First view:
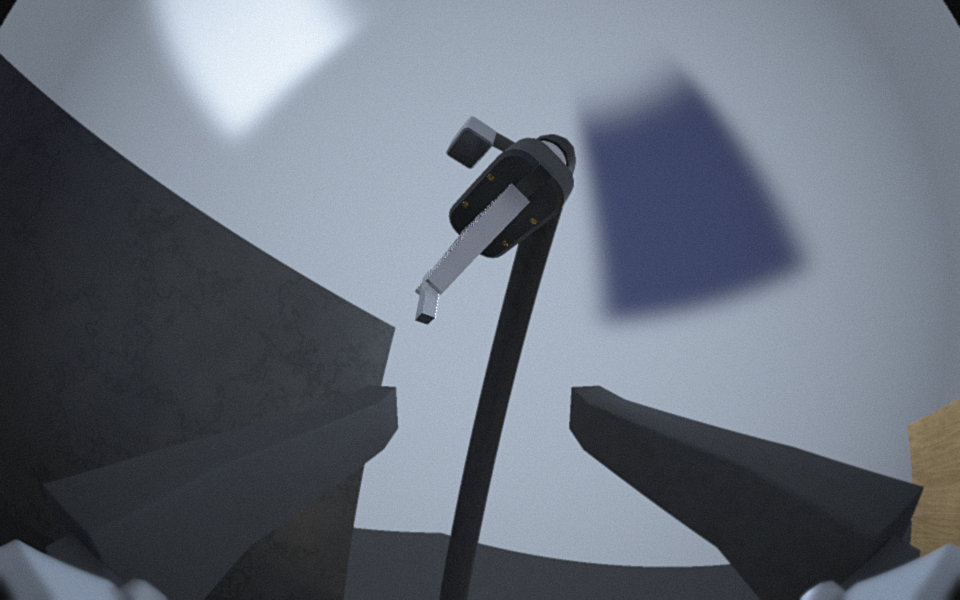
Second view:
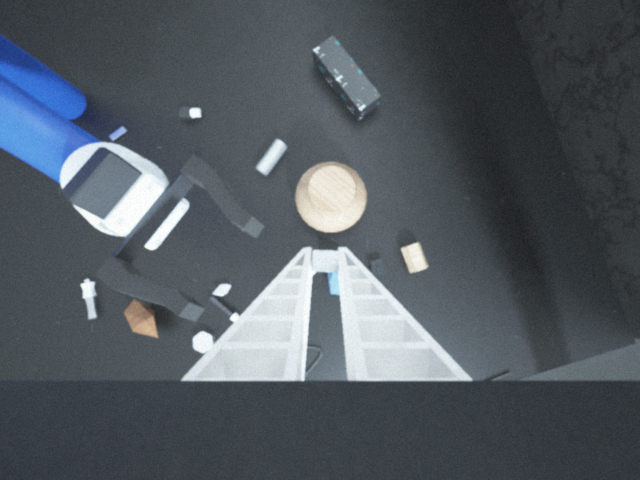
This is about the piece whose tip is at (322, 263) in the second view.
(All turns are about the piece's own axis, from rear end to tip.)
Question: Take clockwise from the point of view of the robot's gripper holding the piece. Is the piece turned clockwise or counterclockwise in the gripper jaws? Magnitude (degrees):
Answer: clockwise, 2°
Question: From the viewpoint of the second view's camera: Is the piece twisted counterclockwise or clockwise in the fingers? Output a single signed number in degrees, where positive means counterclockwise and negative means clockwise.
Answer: -2
